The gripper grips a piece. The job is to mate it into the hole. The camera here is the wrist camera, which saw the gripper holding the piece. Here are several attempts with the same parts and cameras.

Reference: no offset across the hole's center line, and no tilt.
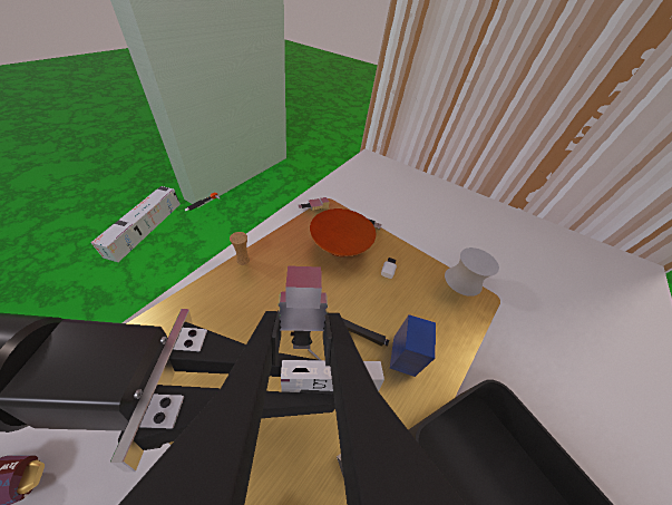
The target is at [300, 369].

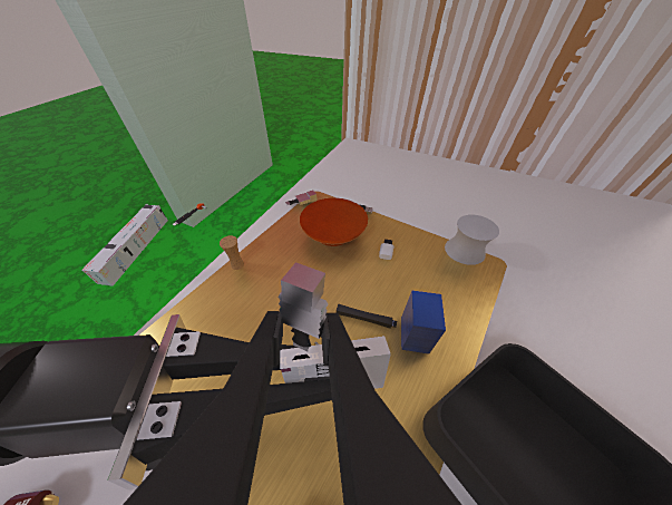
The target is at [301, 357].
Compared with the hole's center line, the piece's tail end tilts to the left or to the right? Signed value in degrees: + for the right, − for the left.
7.0
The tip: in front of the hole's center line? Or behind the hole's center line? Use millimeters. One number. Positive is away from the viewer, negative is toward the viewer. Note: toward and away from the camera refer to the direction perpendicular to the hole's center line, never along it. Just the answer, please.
-1
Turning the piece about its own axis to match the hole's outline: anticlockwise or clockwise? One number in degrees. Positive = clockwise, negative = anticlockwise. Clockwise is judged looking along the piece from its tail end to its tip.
-31.0

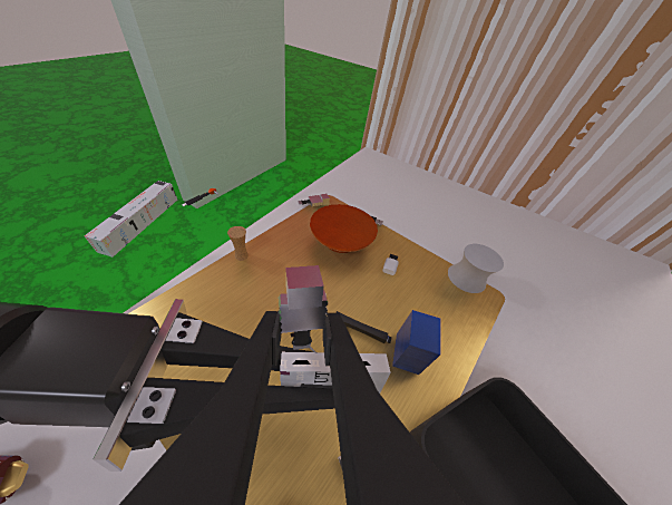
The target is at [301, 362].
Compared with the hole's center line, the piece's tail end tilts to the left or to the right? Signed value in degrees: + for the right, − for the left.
-0.3
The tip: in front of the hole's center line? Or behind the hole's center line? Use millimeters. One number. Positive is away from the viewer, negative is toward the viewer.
2
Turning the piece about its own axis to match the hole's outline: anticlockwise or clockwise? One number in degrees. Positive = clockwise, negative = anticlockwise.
8.9

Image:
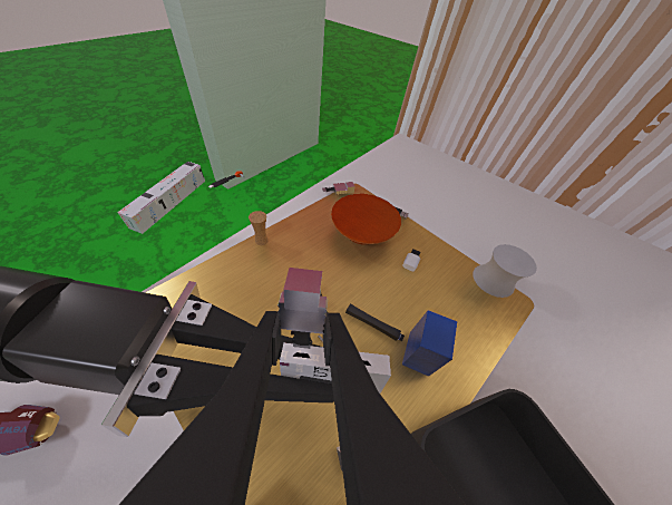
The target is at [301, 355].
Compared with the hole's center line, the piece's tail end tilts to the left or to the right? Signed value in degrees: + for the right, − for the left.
0.0
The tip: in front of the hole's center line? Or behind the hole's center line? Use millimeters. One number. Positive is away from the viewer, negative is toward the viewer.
0
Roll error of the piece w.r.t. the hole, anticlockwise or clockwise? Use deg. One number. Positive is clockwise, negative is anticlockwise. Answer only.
0.0

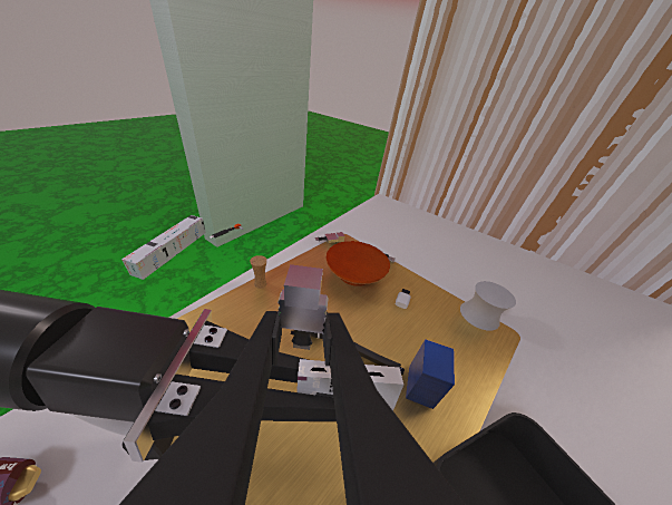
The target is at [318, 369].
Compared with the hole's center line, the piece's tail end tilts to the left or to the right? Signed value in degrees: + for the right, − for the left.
-0.3
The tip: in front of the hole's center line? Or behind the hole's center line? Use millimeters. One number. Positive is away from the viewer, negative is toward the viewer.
-4
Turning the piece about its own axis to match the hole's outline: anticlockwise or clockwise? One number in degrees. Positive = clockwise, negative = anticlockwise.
-3.8

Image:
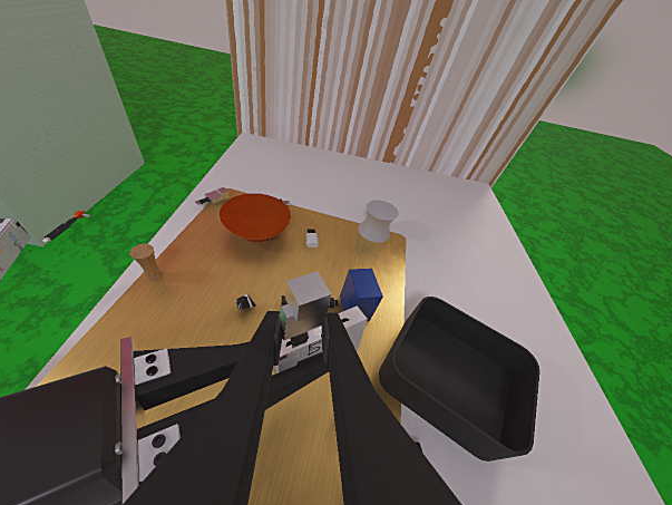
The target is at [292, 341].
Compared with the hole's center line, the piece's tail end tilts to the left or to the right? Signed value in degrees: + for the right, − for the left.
3.7
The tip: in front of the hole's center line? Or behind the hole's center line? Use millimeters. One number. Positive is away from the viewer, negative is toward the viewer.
-7
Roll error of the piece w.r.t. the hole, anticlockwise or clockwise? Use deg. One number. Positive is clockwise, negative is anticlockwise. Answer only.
0.9

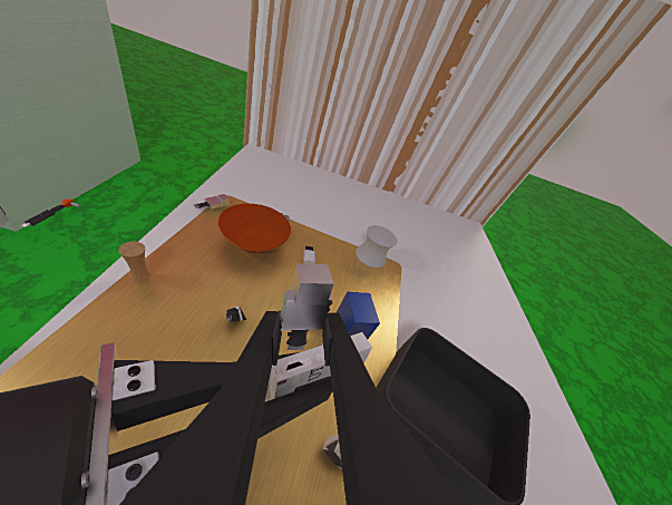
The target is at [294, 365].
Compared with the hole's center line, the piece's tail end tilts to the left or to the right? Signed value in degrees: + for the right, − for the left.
1.2
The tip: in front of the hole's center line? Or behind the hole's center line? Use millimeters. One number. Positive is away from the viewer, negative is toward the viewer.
5
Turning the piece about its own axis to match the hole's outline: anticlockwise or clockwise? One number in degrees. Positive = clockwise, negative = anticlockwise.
-15.4

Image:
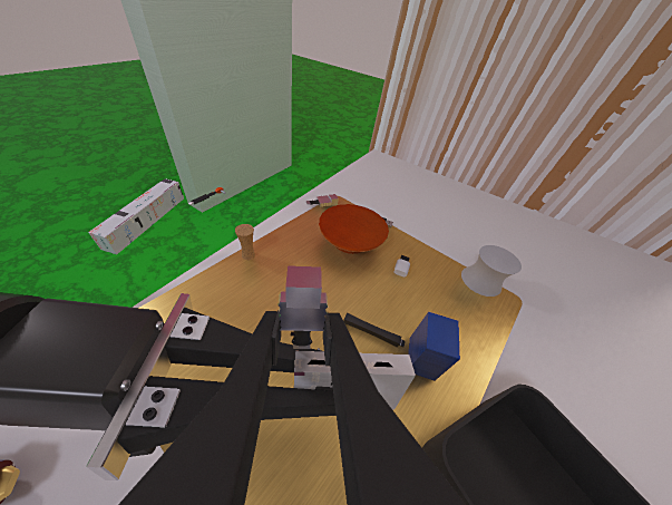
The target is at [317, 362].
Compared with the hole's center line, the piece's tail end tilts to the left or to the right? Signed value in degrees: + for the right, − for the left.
-0.3
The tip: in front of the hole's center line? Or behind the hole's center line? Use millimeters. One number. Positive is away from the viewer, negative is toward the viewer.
8
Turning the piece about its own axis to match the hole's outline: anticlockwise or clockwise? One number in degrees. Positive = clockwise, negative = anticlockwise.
1.0
